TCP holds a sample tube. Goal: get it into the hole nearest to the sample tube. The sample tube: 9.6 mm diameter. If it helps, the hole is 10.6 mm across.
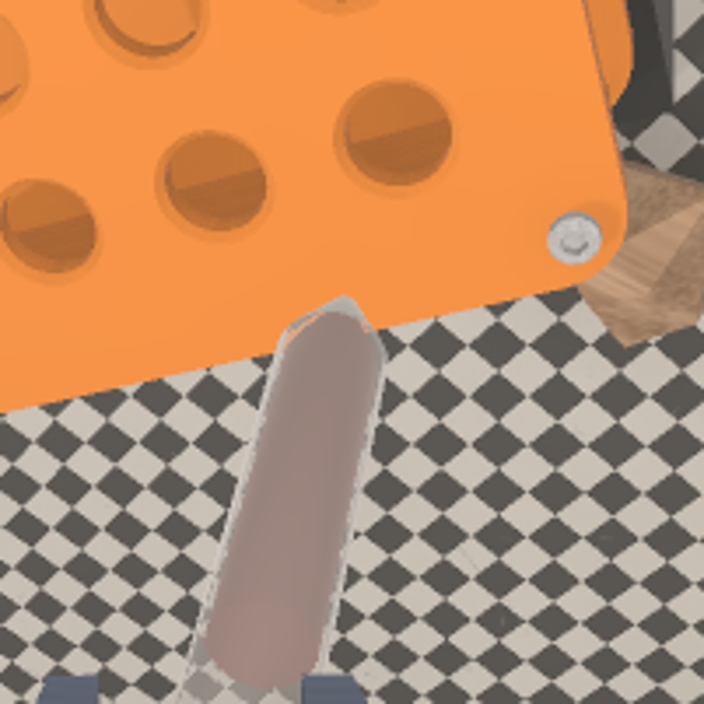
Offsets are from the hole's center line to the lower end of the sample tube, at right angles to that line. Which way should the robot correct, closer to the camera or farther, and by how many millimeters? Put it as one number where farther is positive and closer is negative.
-3.5 mm
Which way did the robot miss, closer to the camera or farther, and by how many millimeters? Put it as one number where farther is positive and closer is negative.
+3.5 mm
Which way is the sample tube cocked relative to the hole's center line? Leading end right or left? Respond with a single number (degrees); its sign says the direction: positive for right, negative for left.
0
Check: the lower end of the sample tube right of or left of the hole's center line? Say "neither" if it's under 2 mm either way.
neither
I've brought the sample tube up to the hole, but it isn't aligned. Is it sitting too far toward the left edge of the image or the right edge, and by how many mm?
The left edge, 1.1 mm
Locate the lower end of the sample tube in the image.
(344, 308)
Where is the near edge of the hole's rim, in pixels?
(409, 89)
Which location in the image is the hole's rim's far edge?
(384, 189)
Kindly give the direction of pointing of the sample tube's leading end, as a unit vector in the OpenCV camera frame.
[0.20, -0.68, 0.71]
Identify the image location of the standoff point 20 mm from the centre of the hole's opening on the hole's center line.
(372, 241)
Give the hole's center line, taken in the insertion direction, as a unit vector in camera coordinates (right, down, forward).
[0.20, -0.68, 0.71]
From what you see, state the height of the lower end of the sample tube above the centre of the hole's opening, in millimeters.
26.2 mm
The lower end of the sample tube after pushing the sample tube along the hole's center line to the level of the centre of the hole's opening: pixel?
(377, 170)
